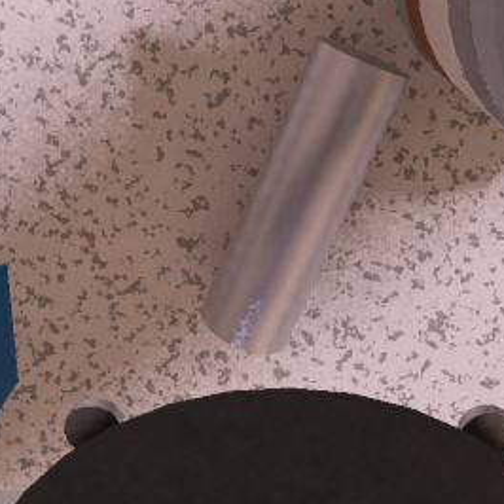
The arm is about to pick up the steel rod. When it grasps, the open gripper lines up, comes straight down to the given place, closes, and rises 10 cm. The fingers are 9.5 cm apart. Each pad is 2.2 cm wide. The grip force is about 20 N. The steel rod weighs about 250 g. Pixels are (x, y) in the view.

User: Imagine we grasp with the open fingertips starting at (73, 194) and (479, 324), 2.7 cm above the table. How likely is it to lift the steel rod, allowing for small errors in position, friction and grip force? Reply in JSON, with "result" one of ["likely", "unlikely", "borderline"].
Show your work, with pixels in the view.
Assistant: Way in: clear.
Between the pads: nothing. They close 0.4 cm short of it.
Answer: {"result": "unlikely"}
